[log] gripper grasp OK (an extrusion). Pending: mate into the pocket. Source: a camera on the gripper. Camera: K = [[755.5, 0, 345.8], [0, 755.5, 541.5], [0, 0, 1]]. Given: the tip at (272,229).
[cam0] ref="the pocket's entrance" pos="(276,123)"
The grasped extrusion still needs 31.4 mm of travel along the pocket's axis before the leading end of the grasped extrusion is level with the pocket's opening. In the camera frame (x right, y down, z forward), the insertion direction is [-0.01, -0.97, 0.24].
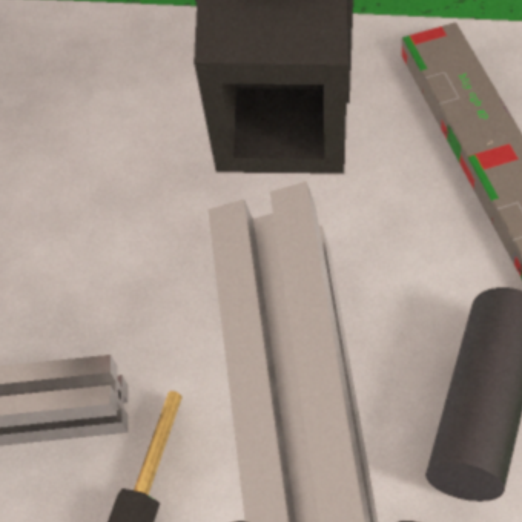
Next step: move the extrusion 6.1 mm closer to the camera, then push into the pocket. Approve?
Not yet. That move goes the wrong way. Swing the extrusion's tail end 8° left and 5° farther from the camera, pivoting on its tip. Turn it 13° clockwise, as seen from its tail end. Move the extrusion 6.1 mm farther from the camera. Then slide it straight in.
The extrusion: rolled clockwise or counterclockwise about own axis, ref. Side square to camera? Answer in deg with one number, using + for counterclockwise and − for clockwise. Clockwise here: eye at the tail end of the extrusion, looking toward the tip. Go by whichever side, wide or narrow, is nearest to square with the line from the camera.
11
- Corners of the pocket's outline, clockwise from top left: (221,83), (324,84), (324,159), (233,158)
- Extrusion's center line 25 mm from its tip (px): (287,334)
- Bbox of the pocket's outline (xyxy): [221, 83, 324, 159]
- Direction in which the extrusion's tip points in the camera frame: [-0.15, -0.94, 0.30]
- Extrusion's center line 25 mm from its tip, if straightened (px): (270,340)
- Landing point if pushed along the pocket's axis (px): (274,101)
